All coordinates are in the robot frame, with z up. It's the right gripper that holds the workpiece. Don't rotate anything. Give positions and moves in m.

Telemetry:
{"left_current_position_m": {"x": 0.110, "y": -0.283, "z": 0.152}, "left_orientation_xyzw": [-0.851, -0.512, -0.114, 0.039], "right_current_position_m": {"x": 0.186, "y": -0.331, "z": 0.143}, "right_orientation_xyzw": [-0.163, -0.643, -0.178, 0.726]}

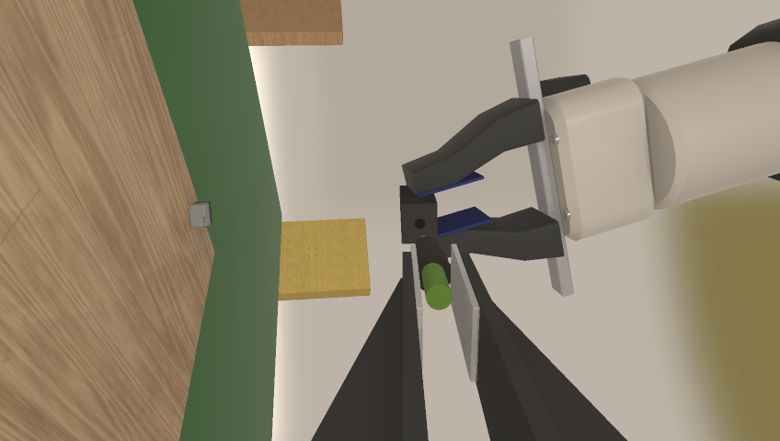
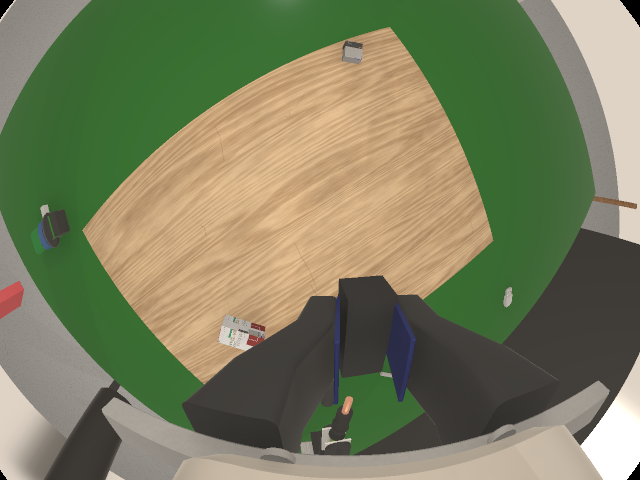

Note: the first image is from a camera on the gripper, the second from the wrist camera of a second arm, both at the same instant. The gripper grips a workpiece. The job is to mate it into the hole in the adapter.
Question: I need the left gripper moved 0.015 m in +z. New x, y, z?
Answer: {"x": 0.110, "y": -0.283, "z": 0.167}
